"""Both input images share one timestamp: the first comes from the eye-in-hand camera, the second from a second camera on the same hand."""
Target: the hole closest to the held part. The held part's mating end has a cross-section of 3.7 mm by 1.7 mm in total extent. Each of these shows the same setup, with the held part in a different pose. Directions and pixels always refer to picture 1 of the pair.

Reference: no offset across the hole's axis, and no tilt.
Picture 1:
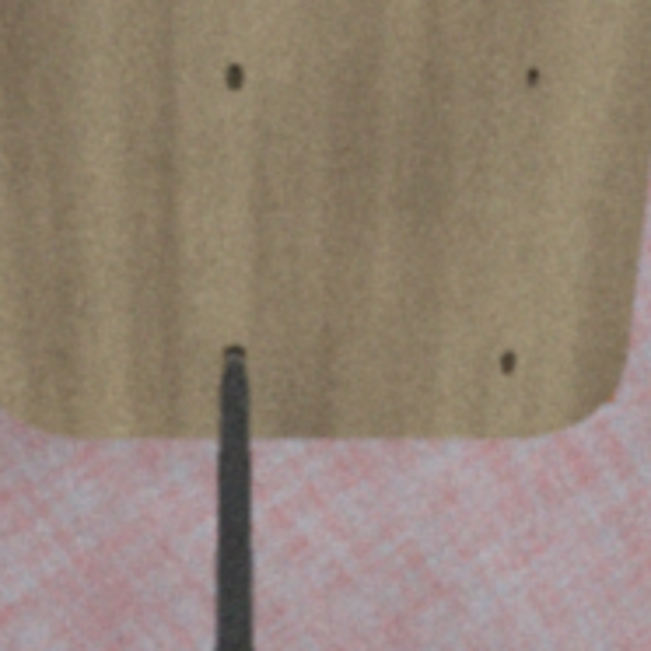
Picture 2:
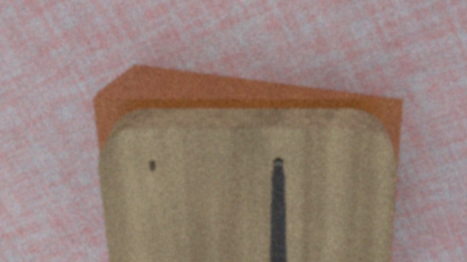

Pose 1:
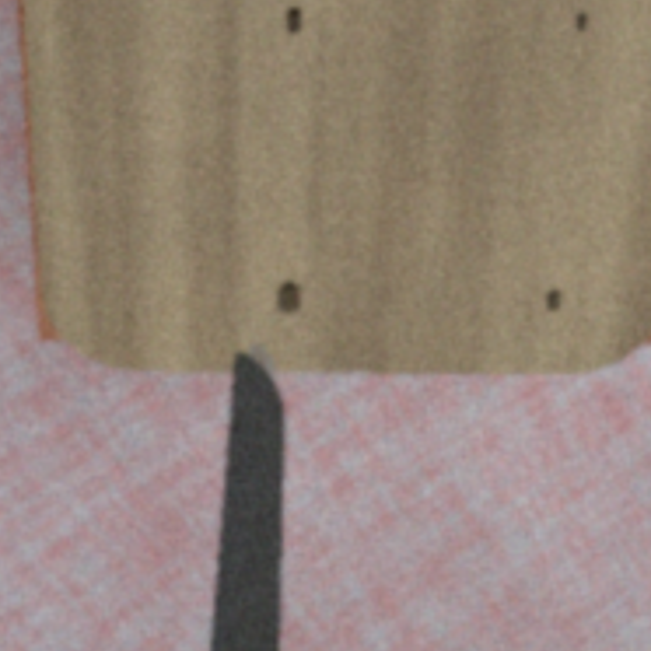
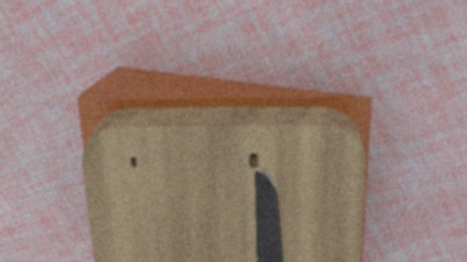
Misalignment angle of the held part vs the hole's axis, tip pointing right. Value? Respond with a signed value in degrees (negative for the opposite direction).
2
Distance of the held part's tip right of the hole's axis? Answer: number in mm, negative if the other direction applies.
-3
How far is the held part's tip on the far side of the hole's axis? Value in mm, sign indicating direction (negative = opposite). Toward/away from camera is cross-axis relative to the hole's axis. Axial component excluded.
2
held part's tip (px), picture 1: [261, 356]
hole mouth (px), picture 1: [289, 298]
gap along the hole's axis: 9 mm

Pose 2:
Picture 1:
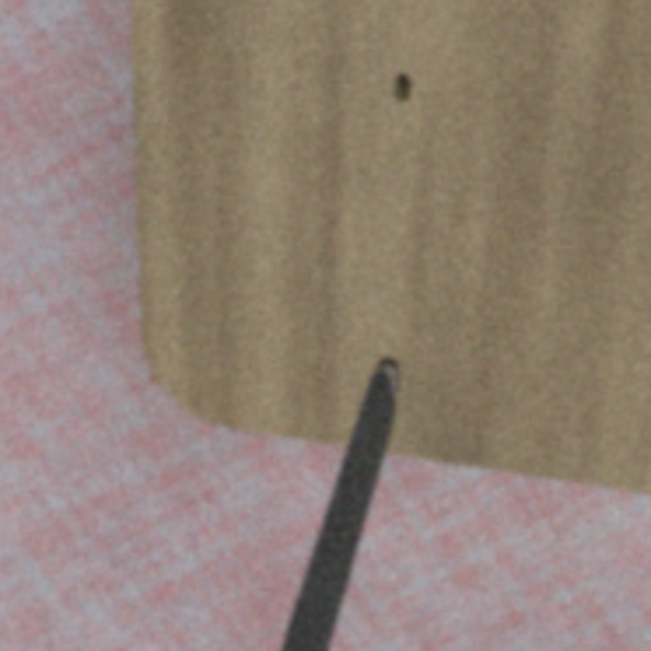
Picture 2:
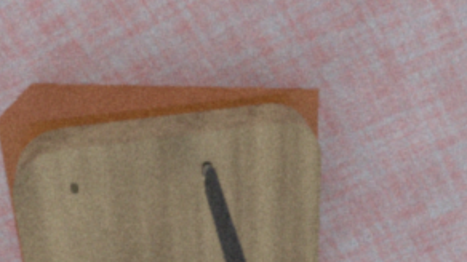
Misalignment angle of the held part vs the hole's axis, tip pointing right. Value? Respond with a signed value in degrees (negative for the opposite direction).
0
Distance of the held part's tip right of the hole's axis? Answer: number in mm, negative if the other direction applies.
0
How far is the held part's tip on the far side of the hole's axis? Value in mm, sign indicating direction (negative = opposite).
0
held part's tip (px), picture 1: [388, 380]
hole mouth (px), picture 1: [388, 376]
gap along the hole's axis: 1 mm

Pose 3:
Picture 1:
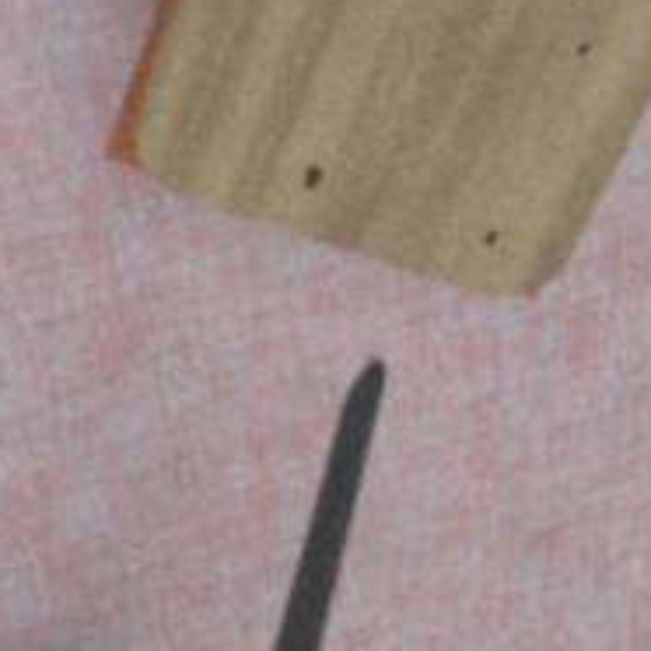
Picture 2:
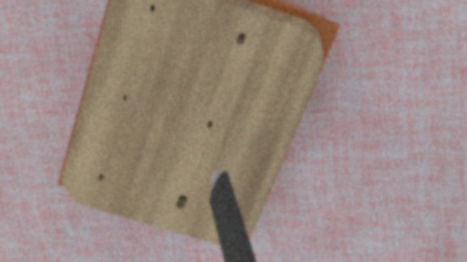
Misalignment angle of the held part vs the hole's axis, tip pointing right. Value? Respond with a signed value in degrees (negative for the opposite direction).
13
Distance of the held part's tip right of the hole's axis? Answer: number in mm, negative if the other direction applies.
4
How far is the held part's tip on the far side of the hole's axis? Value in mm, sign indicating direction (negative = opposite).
-9
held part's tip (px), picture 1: [371, 365]
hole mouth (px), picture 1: [312, 178]
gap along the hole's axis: 64 mm

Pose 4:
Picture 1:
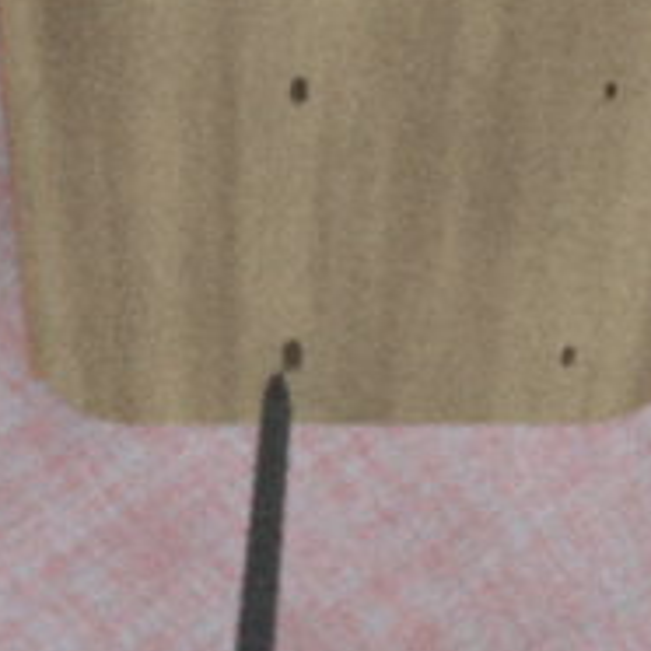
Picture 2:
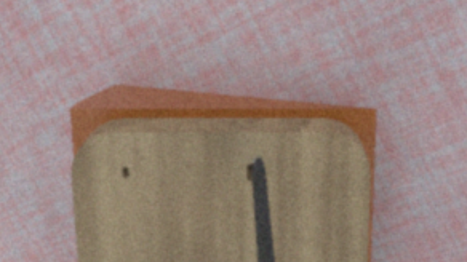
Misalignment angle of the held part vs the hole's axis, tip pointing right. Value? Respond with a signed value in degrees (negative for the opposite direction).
4
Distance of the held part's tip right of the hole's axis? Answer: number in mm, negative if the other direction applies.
-2
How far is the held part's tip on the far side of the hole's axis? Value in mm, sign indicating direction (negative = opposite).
3
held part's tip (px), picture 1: [278, 385]
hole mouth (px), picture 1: [292, 357]
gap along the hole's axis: 1 mm
